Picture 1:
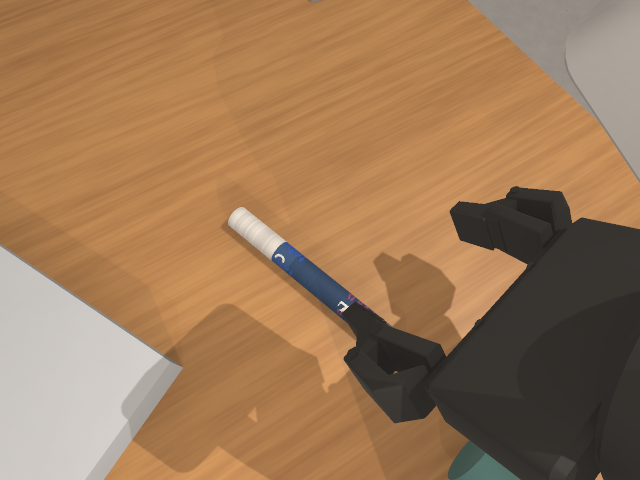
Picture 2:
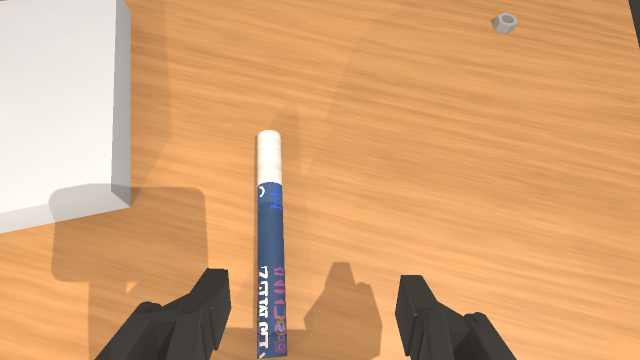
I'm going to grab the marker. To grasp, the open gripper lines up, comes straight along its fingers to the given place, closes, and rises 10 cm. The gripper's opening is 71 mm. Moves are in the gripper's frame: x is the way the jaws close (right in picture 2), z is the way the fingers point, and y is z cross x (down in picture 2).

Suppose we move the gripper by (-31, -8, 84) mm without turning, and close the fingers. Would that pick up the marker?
Yes.

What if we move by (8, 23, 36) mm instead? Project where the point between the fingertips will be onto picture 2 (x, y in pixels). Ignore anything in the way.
(329, 279)

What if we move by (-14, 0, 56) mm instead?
(291, 222)
